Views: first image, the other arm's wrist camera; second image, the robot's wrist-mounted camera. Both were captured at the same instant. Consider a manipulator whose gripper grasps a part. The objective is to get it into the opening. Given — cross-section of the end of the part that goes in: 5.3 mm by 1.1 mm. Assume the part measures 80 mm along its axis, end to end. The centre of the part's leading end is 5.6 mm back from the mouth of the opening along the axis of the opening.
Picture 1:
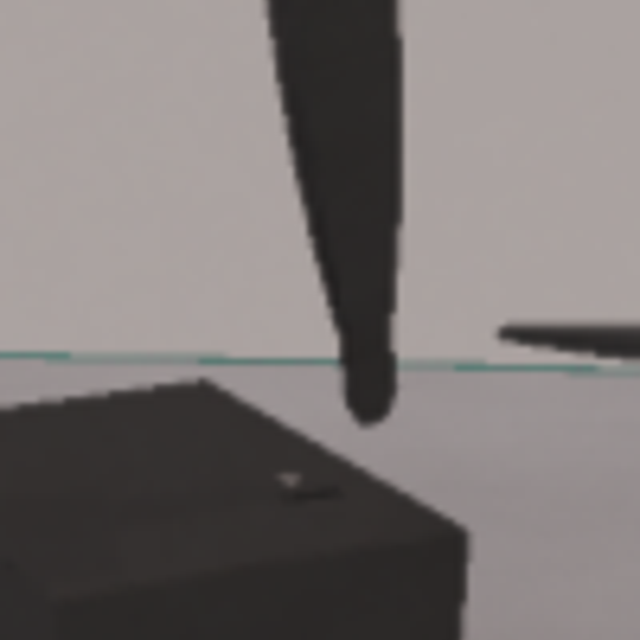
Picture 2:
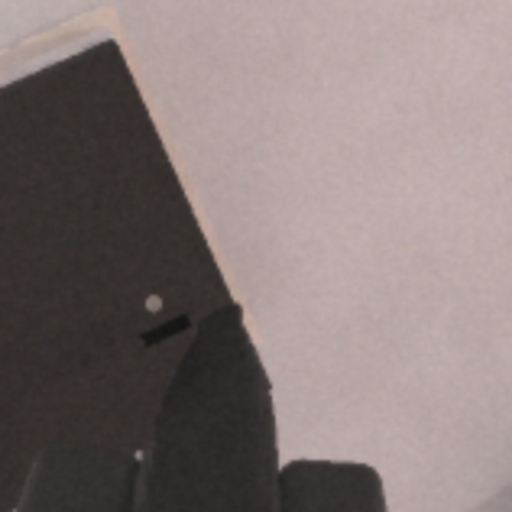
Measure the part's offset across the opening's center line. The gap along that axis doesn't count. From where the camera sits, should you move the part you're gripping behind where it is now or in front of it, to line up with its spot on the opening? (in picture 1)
In front
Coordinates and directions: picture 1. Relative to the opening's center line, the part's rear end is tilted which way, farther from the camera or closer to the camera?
closer
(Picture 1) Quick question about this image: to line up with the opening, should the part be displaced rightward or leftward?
It should be displaced leftward.
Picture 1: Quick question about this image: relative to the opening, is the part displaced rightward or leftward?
It's displaced rightward.
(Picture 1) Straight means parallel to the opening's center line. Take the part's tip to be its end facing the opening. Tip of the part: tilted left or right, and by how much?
Right by 8°
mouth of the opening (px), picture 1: [311, 496]
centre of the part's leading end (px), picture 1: [374, 423]
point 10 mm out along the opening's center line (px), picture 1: [317, 389]
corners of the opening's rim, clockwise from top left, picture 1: [277, 497], [334, 488], [345, 494], [288, 504]
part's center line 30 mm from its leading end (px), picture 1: [343, 106]
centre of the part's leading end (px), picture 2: [221, 309]
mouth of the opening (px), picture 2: [166, 330]
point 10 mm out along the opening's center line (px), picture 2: [174, 351]
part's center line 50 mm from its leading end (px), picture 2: [208, 483]
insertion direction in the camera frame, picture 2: [-0.19, -0.14, 0.97]
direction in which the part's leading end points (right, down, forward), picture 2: [-0.03, -0.21, 0.98]
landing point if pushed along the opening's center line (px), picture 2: [215, 299]
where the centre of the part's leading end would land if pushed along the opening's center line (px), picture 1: [370, 482]
